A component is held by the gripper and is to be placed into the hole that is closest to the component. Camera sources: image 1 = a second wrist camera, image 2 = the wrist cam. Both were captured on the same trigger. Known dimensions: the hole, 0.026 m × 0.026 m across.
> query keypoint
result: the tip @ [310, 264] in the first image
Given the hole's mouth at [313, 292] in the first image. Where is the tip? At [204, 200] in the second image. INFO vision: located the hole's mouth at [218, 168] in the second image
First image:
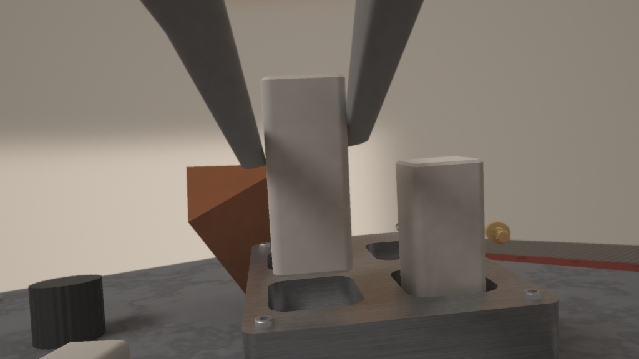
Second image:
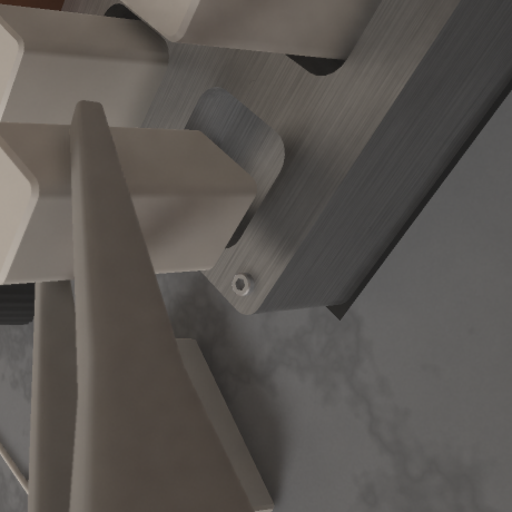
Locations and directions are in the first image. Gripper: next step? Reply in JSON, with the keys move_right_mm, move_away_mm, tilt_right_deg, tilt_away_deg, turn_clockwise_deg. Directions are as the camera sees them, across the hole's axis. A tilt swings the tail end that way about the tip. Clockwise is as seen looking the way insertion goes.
{"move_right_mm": 0.3, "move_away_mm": 9.4, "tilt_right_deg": -1, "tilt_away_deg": 1, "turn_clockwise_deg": 0}

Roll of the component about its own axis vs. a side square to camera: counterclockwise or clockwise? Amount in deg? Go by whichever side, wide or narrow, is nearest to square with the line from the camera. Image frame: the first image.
Counterclockwise, 5°
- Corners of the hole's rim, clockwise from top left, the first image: [267, 282], [350, 274], [367, 303], [268, 313]
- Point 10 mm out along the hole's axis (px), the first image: [311, 258]
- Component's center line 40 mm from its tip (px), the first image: [302, 111]
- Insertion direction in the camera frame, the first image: [0.06, 0.99, 0.11]
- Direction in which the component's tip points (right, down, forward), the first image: [0.05, 0.99, 0.12]
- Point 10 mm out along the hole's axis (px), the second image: [181, 168]
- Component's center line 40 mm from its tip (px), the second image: [29, 202]
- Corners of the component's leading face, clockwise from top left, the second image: [197, 131], [259, 187], [210, 269], [156, 211]
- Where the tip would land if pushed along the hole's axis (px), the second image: [245, 199]
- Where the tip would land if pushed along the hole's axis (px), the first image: [313, 303]

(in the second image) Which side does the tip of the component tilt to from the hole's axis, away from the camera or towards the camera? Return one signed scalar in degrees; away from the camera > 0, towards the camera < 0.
+1
